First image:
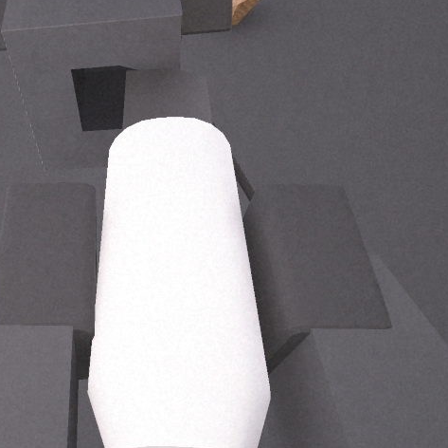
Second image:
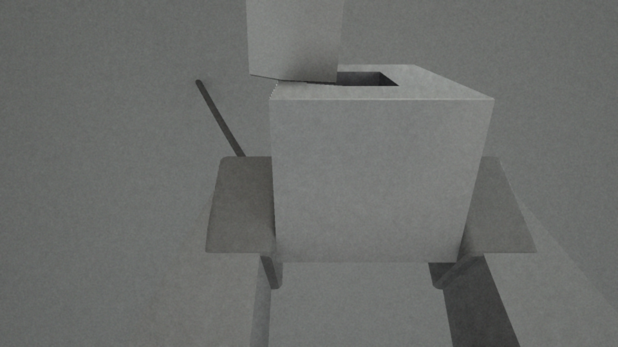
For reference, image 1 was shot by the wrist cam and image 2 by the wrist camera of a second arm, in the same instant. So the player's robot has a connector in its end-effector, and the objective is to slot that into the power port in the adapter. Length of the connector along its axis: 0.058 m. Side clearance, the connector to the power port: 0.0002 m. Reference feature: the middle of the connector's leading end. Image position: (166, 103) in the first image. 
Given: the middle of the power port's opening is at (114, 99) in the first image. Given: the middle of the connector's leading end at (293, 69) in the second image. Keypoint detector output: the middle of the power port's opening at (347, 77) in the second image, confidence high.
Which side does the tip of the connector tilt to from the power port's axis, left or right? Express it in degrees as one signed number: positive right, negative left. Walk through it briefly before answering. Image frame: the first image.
Tip at (166, 103)
50 mm back along its center line: (176, 390)
If it were straight, that would be at (198, 409)
The difference has a component of 23.9 px left
At about 9.3 px/mm, that's 23.9 / 9.3 = 2.6 mm
Its back end leans asin(2.6 / 50) = 3° that way, so its tip points right
Final answer: +3
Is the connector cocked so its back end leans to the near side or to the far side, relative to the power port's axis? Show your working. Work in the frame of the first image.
If it were straight, the connector would be seen about 43° from end-on
It's seen about 36° from end-on
Its back end leans 43 - 36 = 7° to the near side, so its tip points to the far side
Final answer: near side
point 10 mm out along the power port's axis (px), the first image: (115, 141)
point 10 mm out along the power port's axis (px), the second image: (351, 10)
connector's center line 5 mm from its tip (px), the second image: (293, 36)
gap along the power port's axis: 1.3 mm
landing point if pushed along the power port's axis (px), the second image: (293, 77)
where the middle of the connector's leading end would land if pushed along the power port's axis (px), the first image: (166, 98)
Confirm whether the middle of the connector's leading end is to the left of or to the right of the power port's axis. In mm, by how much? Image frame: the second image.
left, 9.0 mm
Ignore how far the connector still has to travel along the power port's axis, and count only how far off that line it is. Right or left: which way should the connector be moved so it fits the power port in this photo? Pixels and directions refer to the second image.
right
